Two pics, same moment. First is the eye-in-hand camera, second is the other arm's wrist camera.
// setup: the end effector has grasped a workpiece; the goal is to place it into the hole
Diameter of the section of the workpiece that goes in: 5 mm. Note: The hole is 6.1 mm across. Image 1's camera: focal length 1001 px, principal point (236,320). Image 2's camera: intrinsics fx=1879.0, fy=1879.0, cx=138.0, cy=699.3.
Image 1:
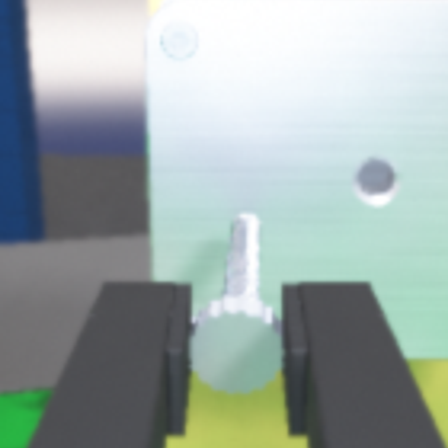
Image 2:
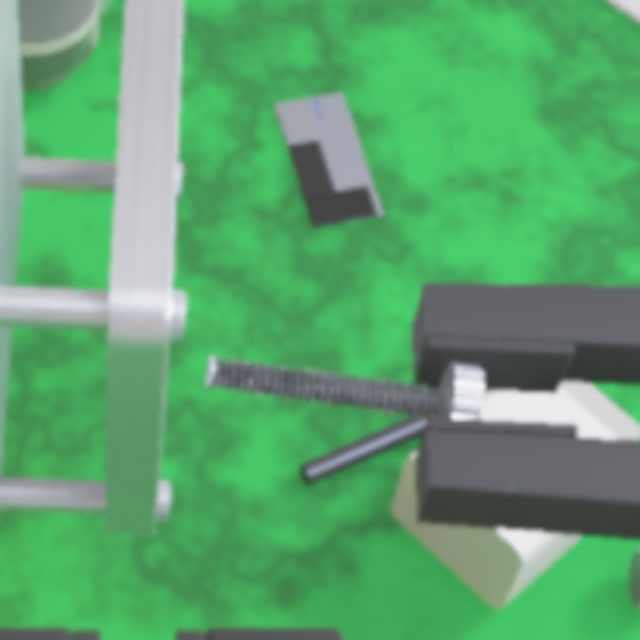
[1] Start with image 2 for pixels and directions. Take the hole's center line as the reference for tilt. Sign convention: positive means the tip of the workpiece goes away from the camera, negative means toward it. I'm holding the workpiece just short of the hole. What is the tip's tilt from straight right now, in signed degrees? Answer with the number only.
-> -3.7

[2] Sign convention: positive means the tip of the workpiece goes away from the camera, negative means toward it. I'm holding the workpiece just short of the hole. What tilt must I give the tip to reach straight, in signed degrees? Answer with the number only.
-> 3.7

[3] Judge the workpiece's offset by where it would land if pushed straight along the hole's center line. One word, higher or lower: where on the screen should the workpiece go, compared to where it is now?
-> higher

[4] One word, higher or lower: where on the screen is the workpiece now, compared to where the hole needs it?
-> lower

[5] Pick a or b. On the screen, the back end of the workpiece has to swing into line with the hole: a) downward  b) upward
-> b

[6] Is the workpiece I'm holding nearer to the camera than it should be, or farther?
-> It's nearer than it should be.

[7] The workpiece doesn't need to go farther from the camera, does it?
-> Yes, it does.

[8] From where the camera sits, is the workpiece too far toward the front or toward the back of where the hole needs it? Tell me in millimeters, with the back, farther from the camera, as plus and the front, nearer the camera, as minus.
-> -7 mm
